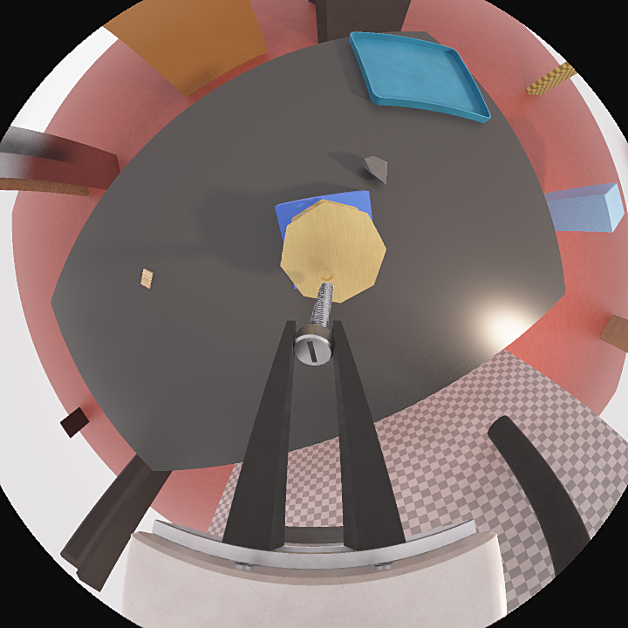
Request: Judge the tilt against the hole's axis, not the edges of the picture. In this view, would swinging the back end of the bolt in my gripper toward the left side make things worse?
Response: Yes

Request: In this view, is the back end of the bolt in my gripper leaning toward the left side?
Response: Yes

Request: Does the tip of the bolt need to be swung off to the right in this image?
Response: No.

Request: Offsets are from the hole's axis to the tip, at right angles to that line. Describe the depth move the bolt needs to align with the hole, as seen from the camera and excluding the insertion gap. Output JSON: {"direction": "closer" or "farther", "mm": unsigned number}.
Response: {"direction": "closer", "mm": 5}

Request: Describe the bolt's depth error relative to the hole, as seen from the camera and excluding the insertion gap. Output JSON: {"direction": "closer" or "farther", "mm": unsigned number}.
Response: {"direction": "farther", "mm": 5}

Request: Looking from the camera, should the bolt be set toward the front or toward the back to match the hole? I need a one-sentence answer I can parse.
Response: It should be set toward the front.
